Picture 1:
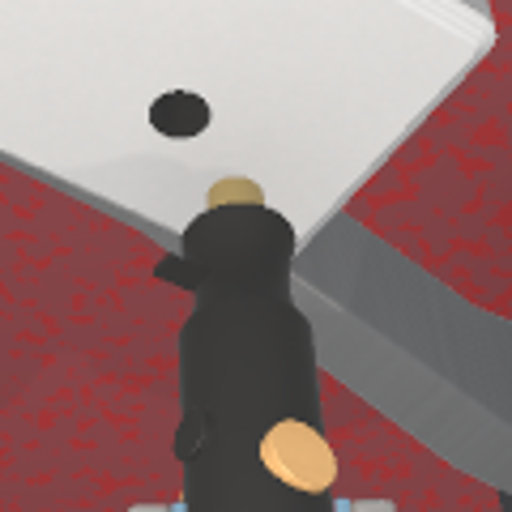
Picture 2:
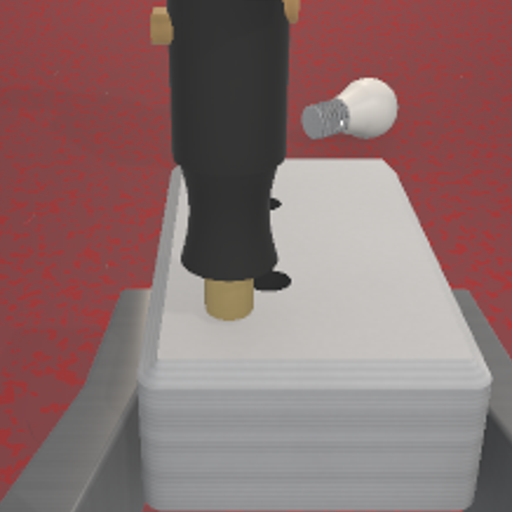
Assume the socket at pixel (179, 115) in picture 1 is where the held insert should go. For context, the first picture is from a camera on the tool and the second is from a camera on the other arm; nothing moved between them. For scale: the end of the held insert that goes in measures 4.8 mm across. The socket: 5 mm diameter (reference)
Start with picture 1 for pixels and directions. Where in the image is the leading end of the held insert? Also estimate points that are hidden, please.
(234, 196)
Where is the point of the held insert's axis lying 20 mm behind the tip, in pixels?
(248, 380)
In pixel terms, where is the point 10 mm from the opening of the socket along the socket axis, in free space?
(178, 198)
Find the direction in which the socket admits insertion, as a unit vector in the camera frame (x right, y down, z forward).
[-0.05, -0.70, 0.72]
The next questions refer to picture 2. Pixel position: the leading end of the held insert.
(229, 308)
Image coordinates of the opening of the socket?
(268, 280)
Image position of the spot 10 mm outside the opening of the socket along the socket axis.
(270, 193)
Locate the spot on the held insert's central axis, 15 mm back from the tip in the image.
(229, 166)
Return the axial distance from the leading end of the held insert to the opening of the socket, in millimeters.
1.0
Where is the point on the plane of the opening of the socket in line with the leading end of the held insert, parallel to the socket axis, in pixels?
(229, 317)
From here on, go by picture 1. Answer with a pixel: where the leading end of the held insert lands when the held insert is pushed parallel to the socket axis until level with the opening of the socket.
(234, 188)
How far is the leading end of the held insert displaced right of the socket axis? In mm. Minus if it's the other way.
4.5
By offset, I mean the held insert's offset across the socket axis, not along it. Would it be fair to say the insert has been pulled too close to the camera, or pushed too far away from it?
pushed
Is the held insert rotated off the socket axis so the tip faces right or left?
Left
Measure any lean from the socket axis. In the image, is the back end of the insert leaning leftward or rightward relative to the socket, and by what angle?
Rightward, 2°
